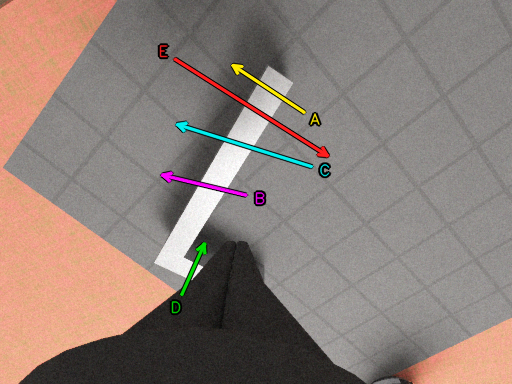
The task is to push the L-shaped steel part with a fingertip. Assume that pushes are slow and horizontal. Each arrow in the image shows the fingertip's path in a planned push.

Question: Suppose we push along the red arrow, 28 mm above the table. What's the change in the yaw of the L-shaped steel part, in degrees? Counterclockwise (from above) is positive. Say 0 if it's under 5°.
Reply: -31
